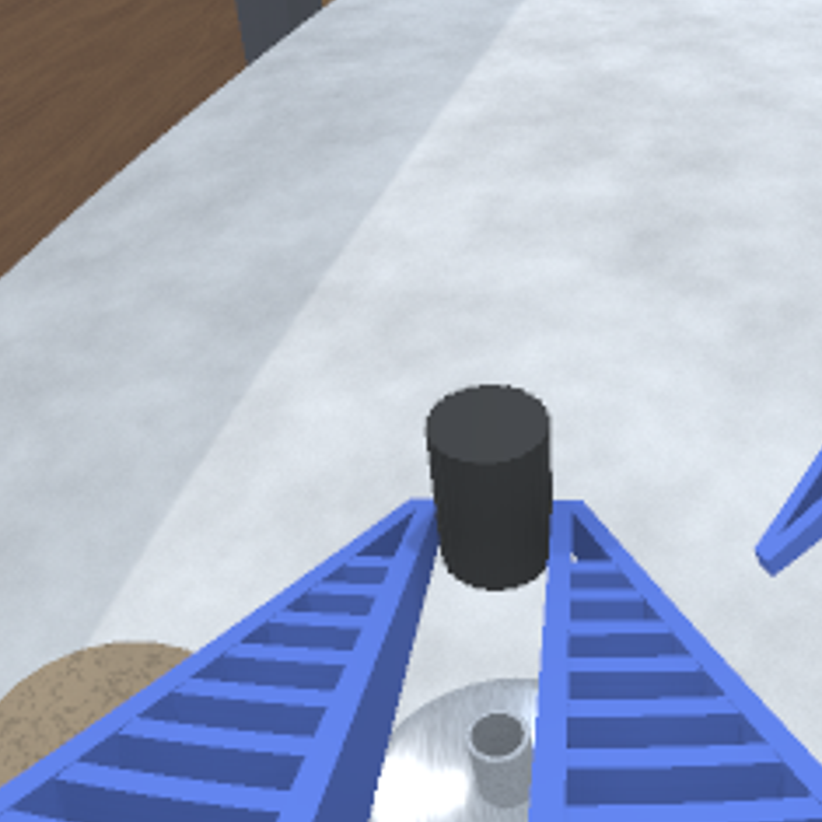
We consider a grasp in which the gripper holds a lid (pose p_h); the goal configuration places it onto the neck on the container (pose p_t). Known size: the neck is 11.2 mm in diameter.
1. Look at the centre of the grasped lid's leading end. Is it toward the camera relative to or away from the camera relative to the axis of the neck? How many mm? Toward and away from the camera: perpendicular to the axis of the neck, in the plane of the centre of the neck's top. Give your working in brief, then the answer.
Bottom at (497, 549), neck at (497, 734)
Gap along the axis ≈ 42.0 mm
Pushed straight on, it lands at (524, 712)
Its miss has a component of 17.6 px away from the camera
Scale that way ≈ 4.72 px/mm
Offset = 17.6 / 4.72 = 3.7 mm
Answer: 3.7 mm away
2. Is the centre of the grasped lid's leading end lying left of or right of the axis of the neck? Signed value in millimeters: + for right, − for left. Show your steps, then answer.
Bottom at (497, 549), neck at (497, 734)
Gap along the axis ≈ 42.0 mm
Pushed straight on, it lands at (524, 712)
Its miss has a component of 31.3 px right
Scale that way ≈ 5.85 px/mm
Offset = 31.3 / 5.85 = 5.4 mm
Answer: 5.4
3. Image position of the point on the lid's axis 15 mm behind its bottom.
(491, 472)
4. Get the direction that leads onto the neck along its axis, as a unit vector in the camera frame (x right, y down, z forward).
[0.05, 0.86, 0.51]
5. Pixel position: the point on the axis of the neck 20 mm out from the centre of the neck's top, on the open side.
(482, 667)
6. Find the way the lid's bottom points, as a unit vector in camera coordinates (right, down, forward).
[0.00, 0.86, 0.51]
